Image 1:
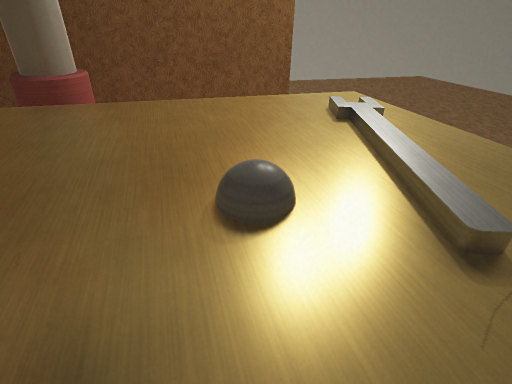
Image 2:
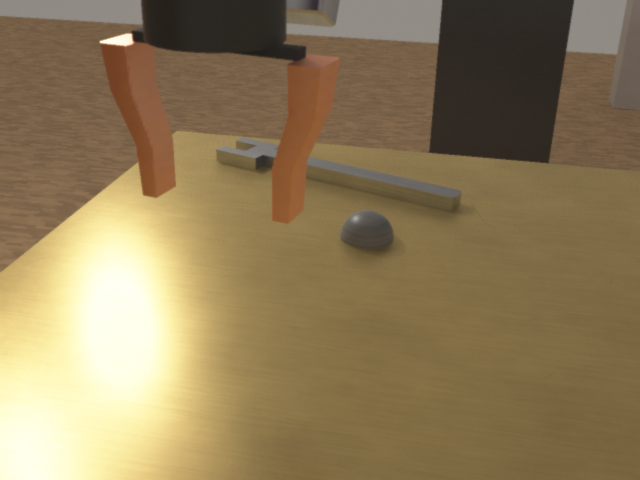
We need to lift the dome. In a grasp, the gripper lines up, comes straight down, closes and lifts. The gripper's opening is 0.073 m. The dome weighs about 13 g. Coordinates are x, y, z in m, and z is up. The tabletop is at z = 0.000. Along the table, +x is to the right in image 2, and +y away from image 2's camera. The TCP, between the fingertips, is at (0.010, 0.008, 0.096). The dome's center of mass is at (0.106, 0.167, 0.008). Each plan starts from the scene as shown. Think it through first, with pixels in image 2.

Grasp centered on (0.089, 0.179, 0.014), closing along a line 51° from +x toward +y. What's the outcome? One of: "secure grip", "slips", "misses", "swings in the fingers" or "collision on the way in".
Open fingertips: (318, 228) and (373, 201)
Their height above the table: 0.014 m
Way in: clear.
The fingers overlap it by 0.005 m from their tips.
They meet a corner or a slope.
That's too steep for friction to hold.
Answer: slips

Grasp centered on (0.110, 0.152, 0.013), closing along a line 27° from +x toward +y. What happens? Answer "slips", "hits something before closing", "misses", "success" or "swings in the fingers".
Open fingertips: (333, 238) and (414, 222)
Their height above the table: 0.013 m
Way in: clear.
The fingers overlap it by 0.007 m from their tips.
They meet a corner or a slope.
That's too steep for friction to hold.
Answer: slips
